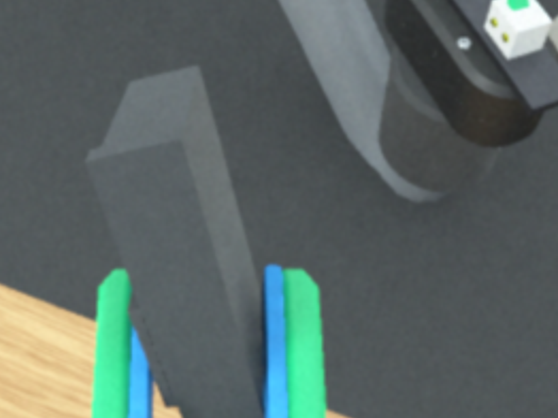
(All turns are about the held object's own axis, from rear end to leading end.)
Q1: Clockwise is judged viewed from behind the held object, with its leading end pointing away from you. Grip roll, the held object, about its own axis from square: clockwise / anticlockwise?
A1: anticlockwise
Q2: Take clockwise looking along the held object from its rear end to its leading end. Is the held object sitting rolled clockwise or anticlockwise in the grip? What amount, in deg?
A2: 15° anticlockwise
